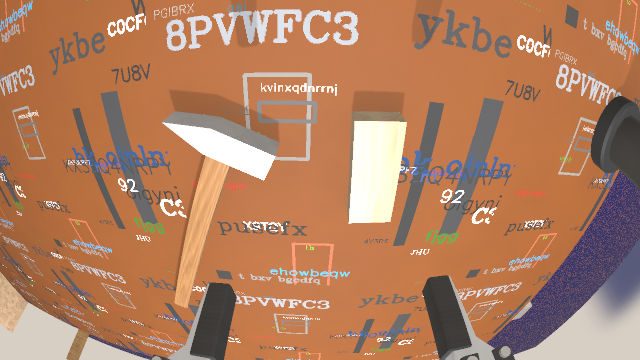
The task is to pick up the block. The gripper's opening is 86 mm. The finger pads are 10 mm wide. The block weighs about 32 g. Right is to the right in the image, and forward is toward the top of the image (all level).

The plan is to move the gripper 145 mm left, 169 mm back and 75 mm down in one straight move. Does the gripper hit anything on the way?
No

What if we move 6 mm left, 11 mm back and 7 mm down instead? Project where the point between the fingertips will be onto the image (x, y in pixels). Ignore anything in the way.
(316, 292)

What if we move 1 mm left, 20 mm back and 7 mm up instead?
(327, 326)

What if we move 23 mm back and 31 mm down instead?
(327, 269)

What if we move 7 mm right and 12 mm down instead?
(344, 270)

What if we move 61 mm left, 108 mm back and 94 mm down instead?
(261, 268)

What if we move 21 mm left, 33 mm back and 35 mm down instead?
(292, 273)

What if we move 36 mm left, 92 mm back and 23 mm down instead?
(277, 329)

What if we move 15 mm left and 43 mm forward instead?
(287, 220)
